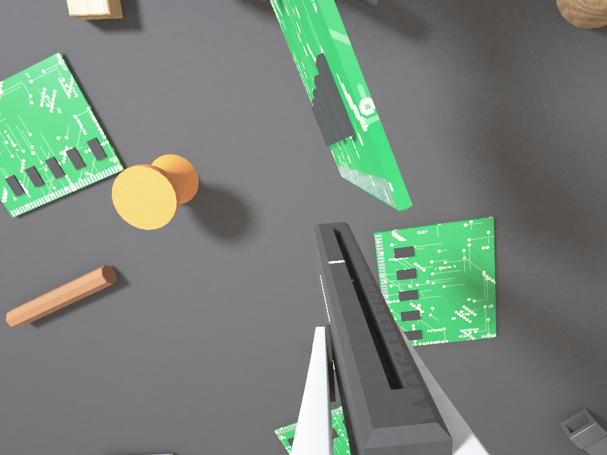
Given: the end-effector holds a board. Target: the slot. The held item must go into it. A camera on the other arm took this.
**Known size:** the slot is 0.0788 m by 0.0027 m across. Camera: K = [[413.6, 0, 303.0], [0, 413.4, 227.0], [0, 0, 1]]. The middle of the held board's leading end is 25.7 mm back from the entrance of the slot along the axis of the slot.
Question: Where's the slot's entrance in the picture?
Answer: (356, 278)
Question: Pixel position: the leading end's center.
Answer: (361, 185)
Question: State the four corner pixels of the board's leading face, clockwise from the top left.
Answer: (342, 177), (347, 175), (409, 205), (396, 210)
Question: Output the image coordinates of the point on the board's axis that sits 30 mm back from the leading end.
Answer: (304, 42)
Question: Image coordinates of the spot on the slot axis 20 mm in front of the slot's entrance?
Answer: (353, 200)
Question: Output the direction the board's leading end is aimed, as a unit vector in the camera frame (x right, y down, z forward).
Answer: [0.39, 0.91, 0.15]
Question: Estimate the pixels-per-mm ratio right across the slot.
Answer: 4.1
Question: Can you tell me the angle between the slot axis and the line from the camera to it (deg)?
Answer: 63.6°
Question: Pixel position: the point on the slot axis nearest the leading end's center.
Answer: (352, 176)
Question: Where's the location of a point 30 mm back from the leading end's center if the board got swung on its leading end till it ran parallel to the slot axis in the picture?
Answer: (356, 24)
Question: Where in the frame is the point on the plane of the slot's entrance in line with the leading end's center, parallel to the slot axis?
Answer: (364, 296)
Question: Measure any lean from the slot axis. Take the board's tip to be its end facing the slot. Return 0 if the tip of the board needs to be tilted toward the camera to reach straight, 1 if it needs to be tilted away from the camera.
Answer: 1
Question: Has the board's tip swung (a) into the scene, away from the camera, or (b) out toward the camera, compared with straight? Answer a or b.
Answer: b
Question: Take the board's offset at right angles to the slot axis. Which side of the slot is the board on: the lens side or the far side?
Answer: the lens side
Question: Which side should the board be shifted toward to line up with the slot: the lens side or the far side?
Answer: the far side
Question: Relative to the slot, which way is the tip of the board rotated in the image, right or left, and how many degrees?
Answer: Right, 19.7 degrees
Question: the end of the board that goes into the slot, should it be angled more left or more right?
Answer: left
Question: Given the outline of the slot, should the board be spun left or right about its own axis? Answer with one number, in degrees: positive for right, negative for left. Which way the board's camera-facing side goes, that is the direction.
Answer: 1.1
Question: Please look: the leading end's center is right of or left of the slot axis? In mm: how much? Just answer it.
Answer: Right, 1.8 mm
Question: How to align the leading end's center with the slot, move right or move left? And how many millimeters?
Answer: Left, 1.8 mm
